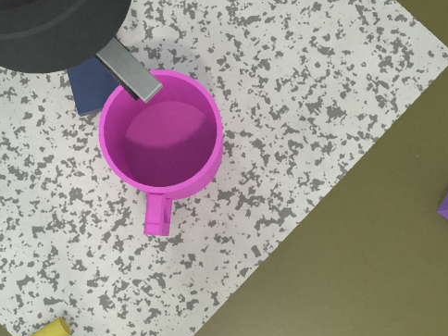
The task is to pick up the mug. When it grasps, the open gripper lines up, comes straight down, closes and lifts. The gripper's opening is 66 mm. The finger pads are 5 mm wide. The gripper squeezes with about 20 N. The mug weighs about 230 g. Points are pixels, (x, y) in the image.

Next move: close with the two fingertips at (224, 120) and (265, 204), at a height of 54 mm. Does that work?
No.
